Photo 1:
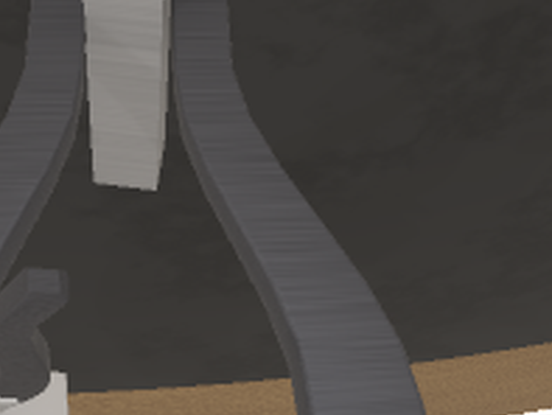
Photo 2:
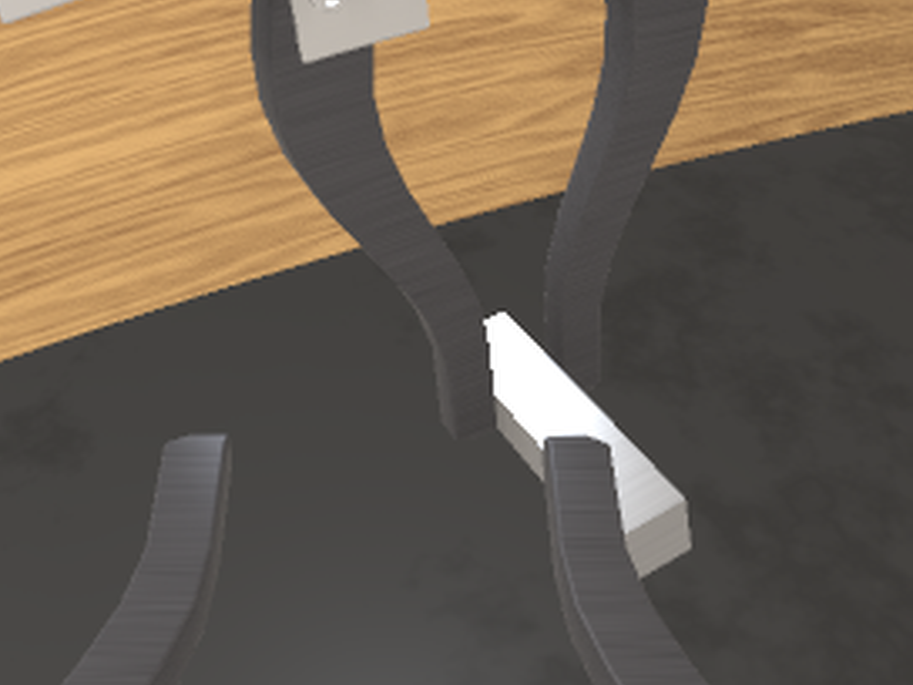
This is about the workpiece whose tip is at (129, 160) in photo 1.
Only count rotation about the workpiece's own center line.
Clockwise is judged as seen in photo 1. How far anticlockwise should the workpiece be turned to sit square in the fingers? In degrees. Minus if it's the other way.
8
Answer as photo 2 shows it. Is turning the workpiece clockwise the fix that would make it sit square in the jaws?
Yes
